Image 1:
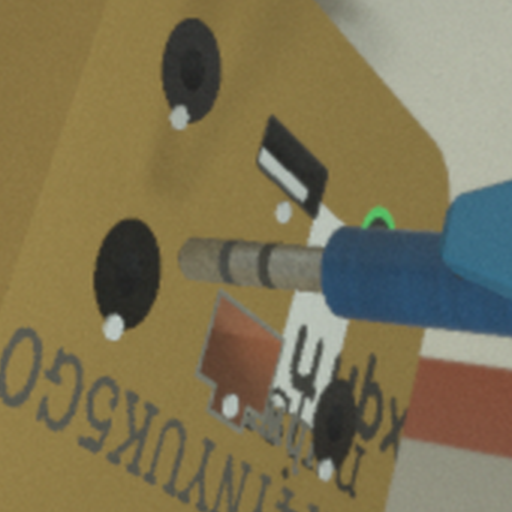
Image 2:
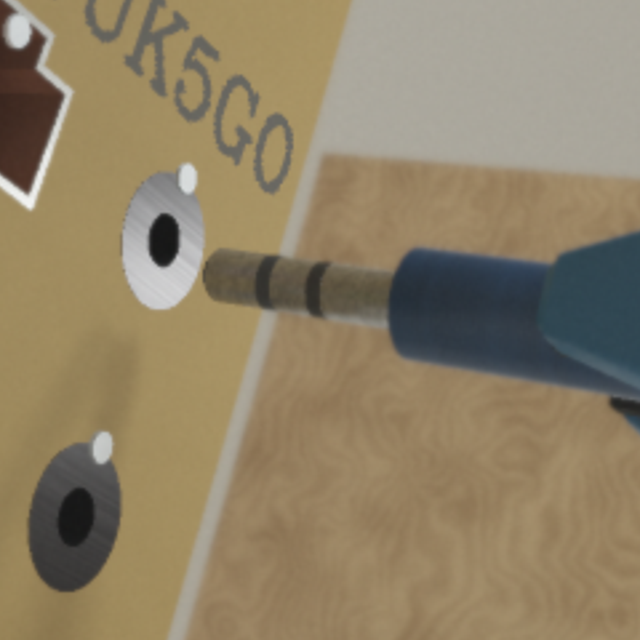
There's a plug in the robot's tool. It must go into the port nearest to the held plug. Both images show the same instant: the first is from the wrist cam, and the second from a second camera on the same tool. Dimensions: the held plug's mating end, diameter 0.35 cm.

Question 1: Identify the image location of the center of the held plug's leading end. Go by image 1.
(187, 258)
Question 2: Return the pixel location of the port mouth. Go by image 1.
(128, 273)
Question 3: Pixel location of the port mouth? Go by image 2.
(163, 240)
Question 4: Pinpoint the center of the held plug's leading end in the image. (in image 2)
(213, 273)
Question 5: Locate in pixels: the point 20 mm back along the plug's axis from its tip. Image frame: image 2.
(513, 318)
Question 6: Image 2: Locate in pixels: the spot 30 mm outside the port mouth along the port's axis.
(610, 279)
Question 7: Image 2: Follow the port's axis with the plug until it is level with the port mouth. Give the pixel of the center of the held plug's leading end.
(151, 267)
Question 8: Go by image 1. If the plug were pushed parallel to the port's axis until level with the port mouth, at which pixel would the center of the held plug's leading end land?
(137, 251)
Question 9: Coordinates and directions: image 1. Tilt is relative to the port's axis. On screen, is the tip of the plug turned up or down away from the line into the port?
down
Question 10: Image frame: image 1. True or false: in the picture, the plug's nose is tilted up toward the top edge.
False
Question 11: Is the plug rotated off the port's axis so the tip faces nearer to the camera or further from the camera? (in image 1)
further
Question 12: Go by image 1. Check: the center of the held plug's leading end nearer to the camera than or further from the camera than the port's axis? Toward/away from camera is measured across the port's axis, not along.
further
